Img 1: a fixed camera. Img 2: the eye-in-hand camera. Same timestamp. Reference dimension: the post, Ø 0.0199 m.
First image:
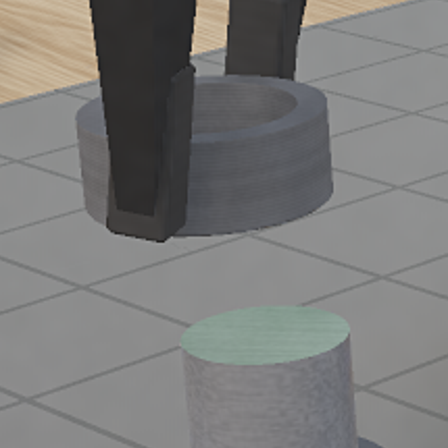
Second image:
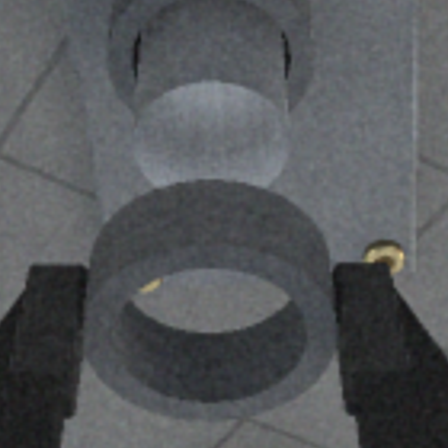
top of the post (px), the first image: (265, 334)
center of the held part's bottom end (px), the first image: (210, 198)
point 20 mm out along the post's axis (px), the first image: (251, 173)
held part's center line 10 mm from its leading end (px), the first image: (202, 116)
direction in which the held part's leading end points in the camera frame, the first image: [0.02, 0.93, 0.37]
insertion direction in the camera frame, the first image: [0.02, 0.93, 0.37]
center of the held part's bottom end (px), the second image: (210, 269)
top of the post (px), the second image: (211, 145)
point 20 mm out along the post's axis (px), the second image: (211, 255)
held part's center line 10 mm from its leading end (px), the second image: (210, 332)
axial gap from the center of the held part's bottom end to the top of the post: 16.7 mm
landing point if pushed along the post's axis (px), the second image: (210, 177)
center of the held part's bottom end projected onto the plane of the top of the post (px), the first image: (222, 331)
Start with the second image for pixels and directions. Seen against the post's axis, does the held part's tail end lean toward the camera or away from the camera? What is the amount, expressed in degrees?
0.0°
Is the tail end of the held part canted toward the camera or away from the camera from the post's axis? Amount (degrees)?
0.0°
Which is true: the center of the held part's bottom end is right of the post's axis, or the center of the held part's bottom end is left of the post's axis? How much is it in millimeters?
0.2 mm left
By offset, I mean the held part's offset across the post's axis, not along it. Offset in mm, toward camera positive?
-5.4 mm
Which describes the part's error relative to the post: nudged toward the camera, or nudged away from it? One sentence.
It's nudged away from the camera.
